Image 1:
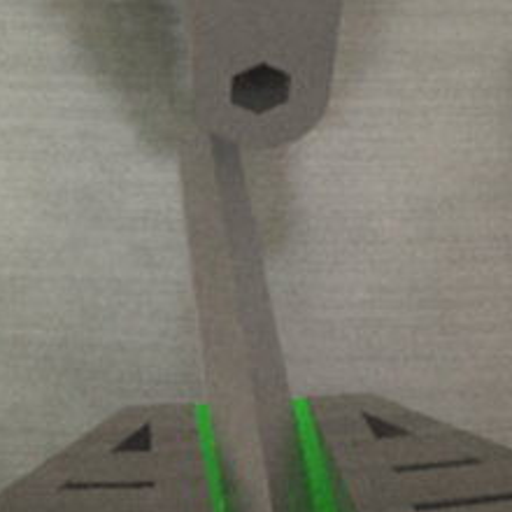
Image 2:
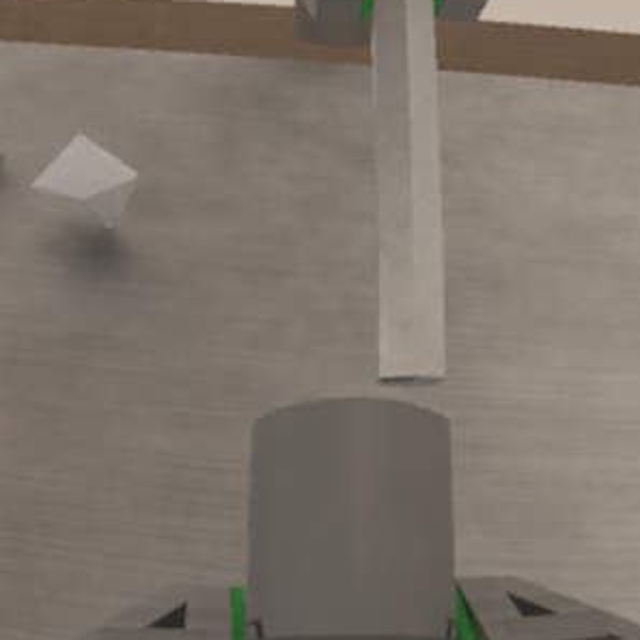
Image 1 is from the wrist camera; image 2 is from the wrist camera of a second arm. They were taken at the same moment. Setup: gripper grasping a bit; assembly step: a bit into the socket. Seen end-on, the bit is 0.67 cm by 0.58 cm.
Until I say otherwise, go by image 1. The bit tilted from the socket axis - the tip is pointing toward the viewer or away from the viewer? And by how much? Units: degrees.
Away, 13°
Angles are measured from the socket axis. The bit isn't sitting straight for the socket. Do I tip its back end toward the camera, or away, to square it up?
Away
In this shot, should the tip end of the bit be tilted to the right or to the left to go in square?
It should be tilted to the right.
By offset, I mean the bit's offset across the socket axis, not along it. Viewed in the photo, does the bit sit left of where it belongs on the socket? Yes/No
Yes
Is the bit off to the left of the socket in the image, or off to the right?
It's off to the left.
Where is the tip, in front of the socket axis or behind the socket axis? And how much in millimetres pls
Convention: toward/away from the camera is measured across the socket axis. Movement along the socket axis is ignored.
0 mm
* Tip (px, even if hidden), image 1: (207, 158)
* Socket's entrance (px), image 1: (260, 89)
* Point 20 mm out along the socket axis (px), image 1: (285, 233)
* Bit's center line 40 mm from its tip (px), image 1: (254, 450)
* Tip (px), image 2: (409, 384)
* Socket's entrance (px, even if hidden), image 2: (342, 474)
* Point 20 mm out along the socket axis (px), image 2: (341, 262)
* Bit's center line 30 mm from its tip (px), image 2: (403, 69)
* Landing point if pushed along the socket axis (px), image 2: (412, 477)
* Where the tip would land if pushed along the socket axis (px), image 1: (201, 100)
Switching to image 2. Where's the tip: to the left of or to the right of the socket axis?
Right
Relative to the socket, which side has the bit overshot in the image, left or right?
Right
